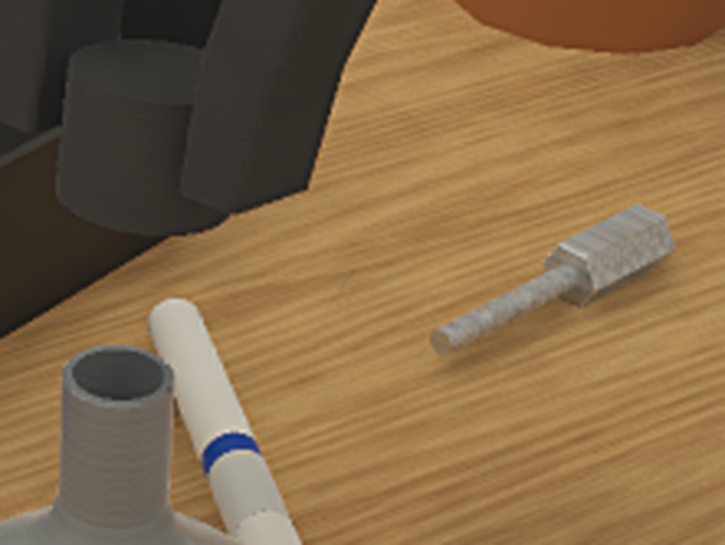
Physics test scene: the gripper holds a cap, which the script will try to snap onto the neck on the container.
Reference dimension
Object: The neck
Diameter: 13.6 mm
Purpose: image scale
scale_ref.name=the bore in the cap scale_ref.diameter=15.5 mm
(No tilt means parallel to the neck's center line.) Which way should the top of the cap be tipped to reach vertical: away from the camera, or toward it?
toward
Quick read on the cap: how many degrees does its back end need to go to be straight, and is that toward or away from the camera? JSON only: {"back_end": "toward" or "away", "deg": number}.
{"back_end": "toward", "deg": 5}
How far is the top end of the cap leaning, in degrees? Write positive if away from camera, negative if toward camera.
+5°
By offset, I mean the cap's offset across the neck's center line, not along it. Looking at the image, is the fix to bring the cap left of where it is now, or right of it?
The fix is to bring it left.
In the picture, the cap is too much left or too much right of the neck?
Too much right
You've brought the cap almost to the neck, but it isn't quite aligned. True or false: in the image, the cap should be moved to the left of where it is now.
True
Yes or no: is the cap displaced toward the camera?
Yes
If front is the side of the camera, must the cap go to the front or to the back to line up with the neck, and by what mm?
To the back, 3.1 mm.
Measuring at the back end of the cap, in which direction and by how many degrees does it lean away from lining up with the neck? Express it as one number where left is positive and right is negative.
-4°
